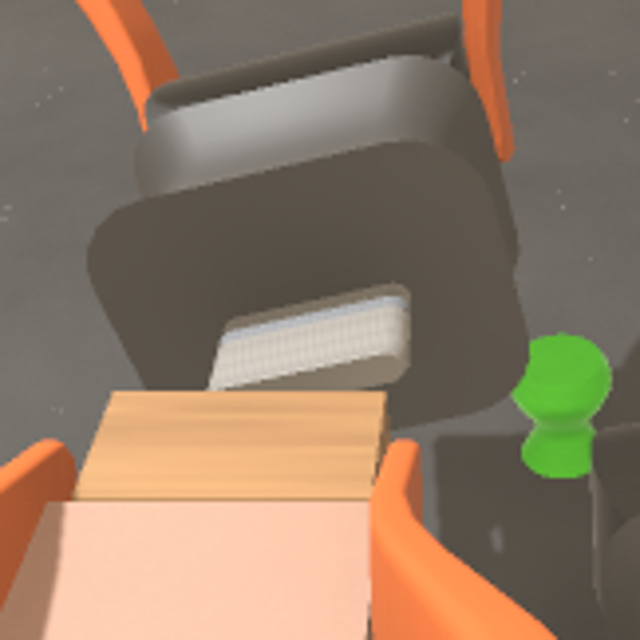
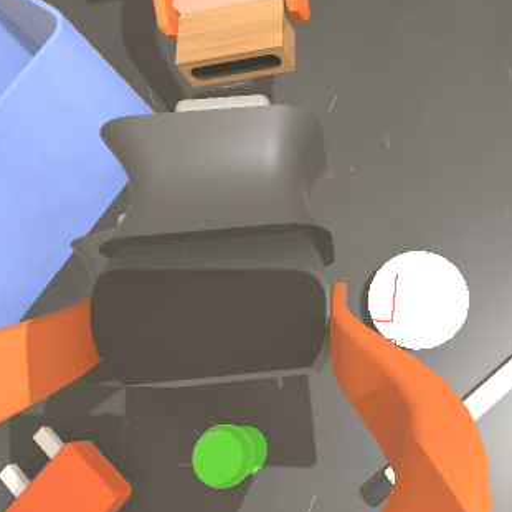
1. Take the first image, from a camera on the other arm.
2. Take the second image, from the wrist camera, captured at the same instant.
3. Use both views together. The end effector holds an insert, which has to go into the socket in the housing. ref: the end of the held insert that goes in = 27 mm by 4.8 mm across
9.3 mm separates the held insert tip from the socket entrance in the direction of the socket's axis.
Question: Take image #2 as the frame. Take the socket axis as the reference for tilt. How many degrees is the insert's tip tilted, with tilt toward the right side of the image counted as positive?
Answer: -4.8°
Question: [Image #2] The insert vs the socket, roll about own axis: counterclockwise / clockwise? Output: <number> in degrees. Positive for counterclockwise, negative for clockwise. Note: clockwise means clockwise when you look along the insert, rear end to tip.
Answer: -12.5
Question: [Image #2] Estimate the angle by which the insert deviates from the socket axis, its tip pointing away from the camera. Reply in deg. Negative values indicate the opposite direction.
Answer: -2.4
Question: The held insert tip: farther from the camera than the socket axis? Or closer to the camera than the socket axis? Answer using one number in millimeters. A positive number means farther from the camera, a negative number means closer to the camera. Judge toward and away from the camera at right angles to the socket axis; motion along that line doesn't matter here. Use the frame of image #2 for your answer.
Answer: +4.1
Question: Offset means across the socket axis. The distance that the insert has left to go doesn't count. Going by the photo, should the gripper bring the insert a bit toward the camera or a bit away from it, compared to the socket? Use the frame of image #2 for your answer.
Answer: A bit toward the camera, 4.1 mm.
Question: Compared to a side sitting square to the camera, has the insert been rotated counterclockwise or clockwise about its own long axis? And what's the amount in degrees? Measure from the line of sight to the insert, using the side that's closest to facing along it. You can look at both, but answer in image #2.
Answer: 13.1° counterclockwise
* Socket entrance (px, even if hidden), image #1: [256, 421]
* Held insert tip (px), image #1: [306, 385]
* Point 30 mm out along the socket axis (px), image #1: [292, 278]
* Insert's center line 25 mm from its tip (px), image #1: [322, 285]
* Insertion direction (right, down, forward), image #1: [0.00, 0.67, -0.74]
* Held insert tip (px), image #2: [223, 102]
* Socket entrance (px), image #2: [235, 67]
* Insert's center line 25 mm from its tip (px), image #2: [226, 182]
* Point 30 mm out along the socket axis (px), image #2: [231, 159]
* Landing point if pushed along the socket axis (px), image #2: [224, 75]
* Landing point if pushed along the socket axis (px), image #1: [295, 435]
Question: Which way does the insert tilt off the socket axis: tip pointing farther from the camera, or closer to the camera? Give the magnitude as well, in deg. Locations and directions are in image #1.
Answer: 5.1° closer
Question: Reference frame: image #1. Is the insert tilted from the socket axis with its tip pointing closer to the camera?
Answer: Yes
